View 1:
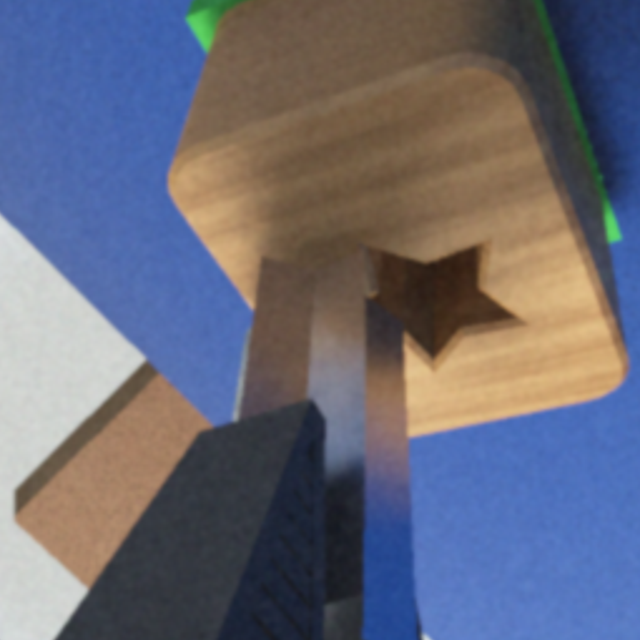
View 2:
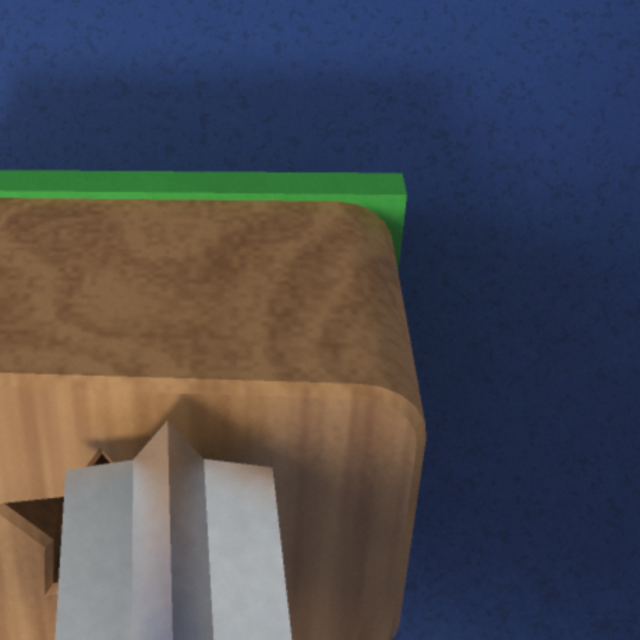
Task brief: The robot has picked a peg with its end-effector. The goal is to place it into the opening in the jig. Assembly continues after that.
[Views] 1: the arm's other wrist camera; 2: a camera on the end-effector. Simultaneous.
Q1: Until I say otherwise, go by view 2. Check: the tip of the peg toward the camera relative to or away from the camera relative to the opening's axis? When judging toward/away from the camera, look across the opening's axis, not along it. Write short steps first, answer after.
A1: View 2: tip at (169, 489), opening at (107, 536)
View 1: tip at (321, 307), opening at (429, 304)
Let g be the gap along the axis, d the offset away from view 2's camera, and s the offset to the right in view 2
s ≈ 6.7 mm
In view 2 it looks -6.2 mm out along the axis: 0.78 g + 0.63 d - 0.02 s = -6.2
In view 1 it looks -15.4 mm across the axis (right is positive): 0.96 d - 0.26 s = -15.4
Solving: g = 3.7 mm, d = -14.2 mm
=> Toward

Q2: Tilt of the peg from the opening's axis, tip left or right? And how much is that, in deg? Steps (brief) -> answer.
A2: Tip at (169, 489)
10 mm back along its center line: (170, 566)
If it were straight, that would be at (163, 560)
The difference has a component of 8.4 px right
At about 9.34 px/mm, that's 8.4 / 9.34 = 0.9 mm
Its rear end leans asin(0.9 / 10) = 5° that way, so its tip points left
=> 5° left

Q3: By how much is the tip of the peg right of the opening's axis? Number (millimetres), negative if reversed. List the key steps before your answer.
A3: Tip at (169, 489), opening at (107, 536)
Gap along the axis ≈ 3.7 mm
Pushed straight in, it lands at (171, 465)
Its miss has a component of 55.0 px right
Scale that way ≈ 8.26 px/mm
Offset = 55.0 / 8.26 = 6.7 mm
=> 6.7

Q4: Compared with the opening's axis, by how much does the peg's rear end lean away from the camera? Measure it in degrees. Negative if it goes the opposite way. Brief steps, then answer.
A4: Tip at (169, 489)
10 mm back along its center line: (170, 566)
If it were straight, that would be at (163, 560)
The difference has a component of 5.4 px away from the camera
At about 6.0 px/mm, that's 5.4 / 6.0 = 0.9 mm
Its rear end leans asin(0.9 / 10) = 5° that way, so its tip points toward the camera
=> 5
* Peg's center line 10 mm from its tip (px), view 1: (318, 354)
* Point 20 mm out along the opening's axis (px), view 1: (426, 412)
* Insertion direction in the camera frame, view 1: [0.08, -0.73, 0.68]
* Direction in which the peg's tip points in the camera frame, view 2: [0.02, -0.64, 0.77]
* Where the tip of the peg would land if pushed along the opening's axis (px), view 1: (323, 289)
